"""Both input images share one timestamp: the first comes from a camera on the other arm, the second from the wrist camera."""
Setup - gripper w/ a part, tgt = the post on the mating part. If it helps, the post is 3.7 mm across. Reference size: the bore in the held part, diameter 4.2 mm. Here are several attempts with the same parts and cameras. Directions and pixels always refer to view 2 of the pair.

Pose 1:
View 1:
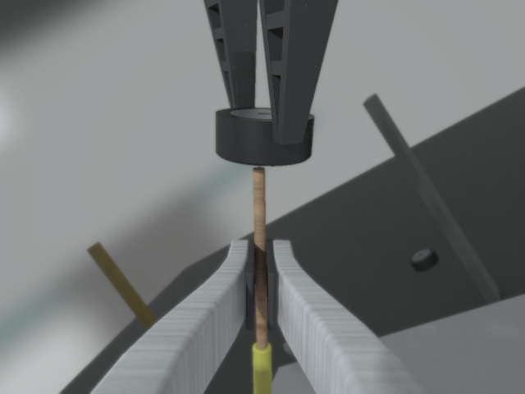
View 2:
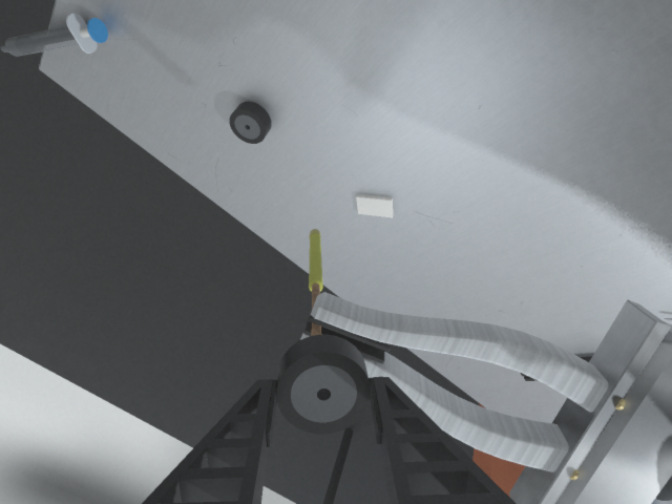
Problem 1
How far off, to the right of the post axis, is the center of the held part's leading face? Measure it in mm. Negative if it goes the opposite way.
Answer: +2
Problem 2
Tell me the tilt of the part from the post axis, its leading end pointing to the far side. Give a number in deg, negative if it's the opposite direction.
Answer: +3
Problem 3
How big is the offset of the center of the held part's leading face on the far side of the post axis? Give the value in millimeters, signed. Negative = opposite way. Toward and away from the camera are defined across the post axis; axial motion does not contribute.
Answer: -1
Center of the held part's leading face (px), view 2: (322, 372)
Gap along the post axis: 4 mm

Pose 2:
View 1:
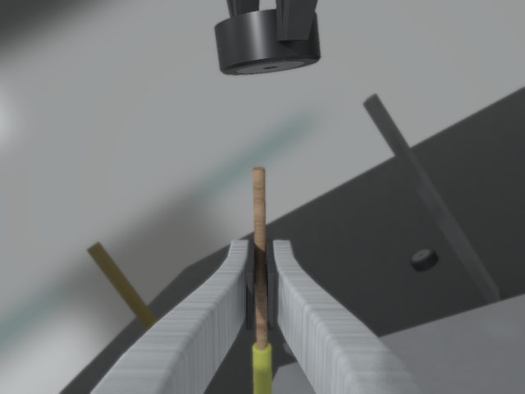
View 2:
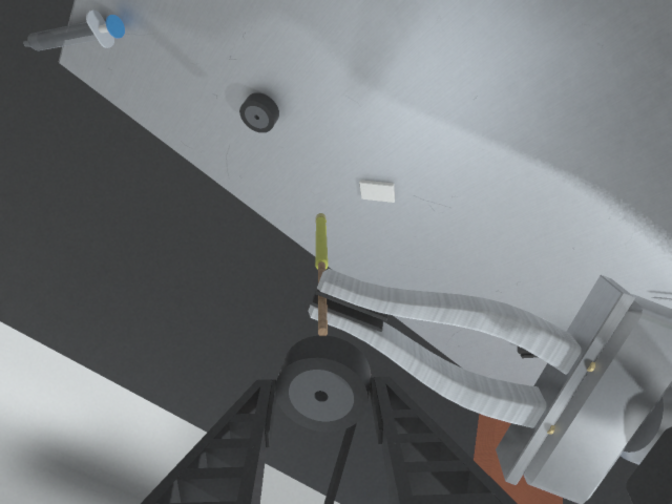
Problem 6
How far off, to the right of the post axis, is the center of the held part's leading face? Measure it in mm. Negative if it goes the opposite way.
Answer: +1
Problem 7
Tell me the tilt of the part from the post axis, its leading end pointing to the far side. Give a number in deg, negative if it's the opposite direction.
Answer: -3
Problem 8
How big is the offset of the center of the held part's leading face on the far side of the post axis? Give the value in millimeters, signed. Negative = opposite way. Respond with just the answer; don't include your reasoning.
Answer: -4
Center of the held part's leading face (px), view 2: (327, 370)
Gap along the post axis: 29 mm

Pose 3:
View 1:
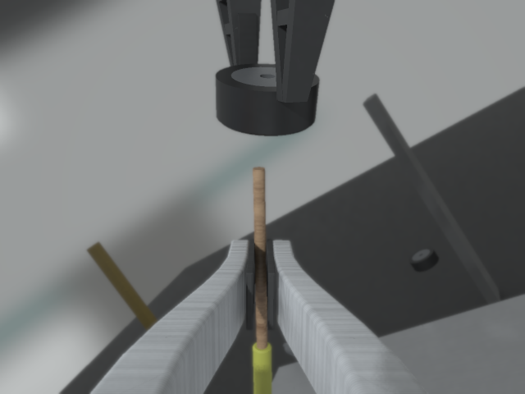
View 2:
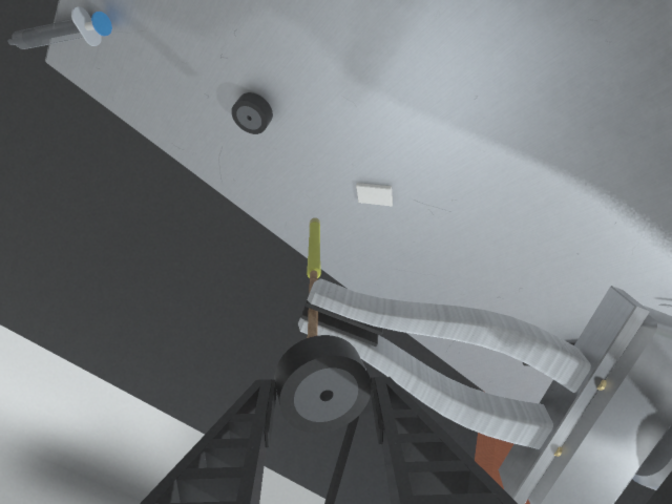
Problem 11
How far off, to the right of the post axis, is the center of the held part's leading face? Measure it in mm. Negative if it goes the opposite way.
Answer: +2
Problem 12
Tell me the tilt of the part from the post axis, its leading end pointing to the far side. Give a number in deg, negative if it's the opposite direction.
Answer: -1
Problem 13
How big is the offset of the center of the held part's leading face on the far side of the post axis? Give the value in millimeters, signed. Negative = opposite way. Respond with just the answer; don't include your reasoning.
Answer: -2
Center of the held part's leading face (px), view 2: (318, 371)
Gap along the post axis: 15 mm

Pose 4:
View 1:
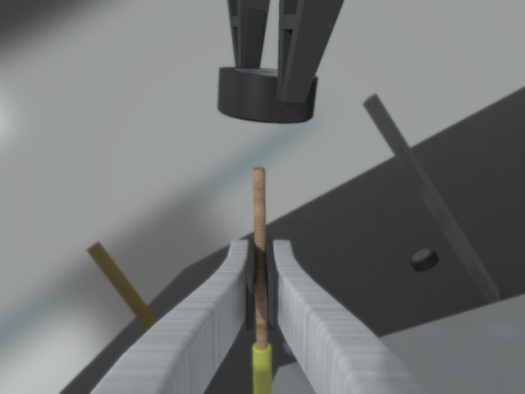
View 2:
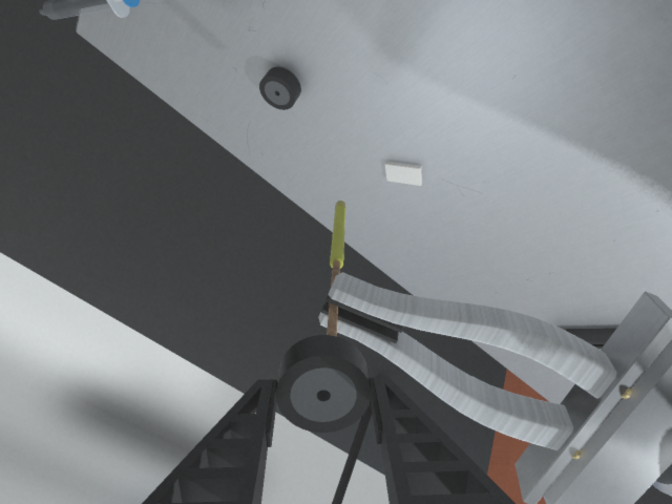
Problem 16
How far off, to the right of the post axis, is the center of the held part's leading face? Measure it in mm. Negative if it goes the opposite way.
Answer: -2
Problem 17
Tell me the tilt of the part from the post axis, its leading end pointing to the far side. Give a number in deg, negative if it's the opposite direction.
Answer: +5
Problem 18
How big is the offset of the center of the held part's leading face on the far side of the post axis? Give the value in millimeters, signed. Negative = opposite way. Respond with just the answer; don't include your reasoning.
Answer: -3
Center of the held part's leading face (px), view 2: (323, 371)
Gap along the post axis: 16 mm
